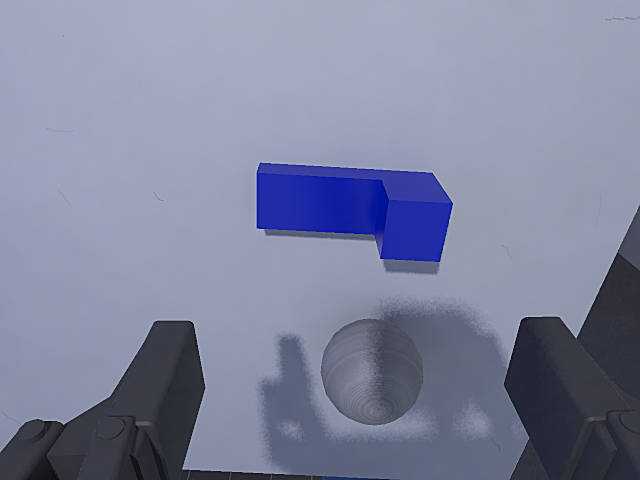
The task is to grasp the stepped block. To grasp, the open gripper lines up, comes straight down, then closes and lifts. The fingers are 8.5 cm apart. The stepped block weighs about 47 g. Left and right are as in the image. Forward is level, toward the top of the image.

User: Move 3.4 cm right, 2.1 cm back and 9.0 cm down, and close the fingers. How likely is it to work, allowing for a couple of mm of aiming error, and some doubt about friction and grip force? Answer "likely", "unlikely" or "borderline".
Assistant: likely

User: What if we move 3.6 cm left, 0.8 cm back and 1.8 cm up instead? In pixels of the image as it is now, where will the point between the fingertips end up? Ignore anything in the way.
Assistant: (213, 433)

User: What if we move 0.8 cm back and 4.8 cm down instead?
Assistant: (344, 281)

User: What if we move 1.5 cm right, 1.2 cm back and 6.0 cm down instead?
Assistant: (380, 271)

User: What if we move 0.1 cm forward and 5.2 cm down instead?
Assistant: (345, 253)

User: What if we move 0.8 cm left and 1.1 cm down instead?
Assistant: (327, 328)

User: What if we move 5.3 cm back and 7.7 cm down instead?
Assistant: (339, 325)

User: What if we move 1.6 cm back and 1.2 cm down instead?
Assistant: (350, 365)
